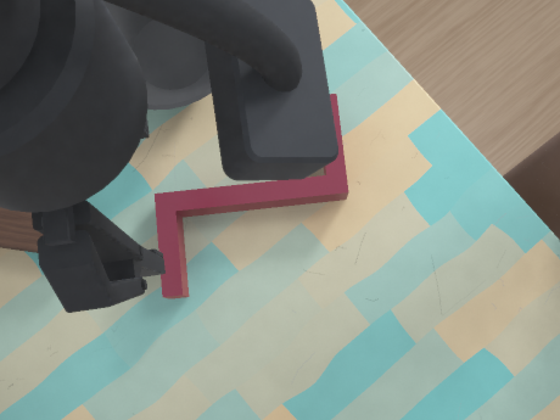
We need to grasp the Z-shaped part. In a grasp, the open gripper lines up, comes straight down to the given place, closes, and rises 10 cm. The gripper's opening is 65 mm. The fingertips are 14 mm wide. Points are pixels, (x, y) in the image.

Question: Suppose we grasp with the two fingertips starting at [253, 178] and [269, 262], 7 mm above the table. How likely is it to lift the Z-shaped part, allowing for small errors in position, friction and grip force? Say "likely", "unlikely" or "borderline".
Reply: likely
